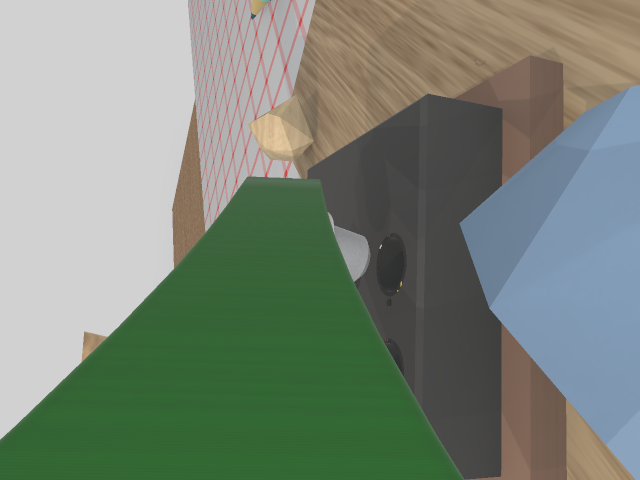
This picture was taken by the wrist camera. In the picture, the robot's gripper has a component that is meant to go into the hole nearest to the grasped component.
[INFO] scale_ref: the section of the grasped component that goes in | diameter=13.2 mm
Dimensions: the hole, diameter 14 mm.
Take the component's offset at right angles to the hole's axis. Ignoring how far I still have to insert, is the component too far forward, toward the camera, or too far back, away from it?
It's too far back.
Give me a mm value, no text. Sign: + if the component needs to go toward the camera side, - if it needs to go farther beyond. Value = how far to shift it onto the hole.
5
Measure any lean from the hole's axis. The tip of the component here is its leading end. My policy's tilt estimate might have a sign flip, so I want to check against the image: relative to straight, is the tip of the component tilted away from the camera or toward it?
The tip is tilted away from the camera.
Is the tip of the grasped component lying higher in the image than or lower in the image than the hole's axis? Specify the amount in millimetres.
0 mm
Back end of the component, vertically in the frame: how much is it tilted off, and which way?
12.3°, up
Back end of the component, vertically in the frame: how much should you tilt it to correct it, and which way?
12.3°, down
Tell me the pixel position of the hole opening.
(390, 264)
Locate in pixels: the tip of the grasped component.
(359, 261)
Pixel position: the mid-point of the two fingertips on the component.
(283, 230)
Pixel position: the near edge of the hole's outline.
(404, 265)
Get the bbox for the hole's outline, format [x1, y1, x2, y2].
[378, 237, 404, 291]
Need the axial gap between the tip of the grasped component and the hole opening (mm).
6 mm
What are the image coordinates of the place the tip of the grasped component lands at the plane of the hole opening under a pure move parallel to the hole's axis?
(382, 263)
